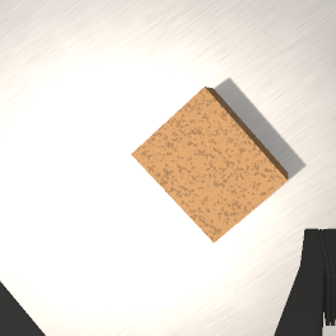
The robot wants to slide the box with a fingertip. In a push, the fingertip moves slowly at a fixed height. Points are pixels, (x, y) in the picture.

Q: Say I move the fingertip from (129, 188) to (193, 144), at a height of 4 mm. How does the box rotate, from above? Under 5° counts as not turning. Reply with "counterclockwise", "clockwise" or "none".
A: clockwise
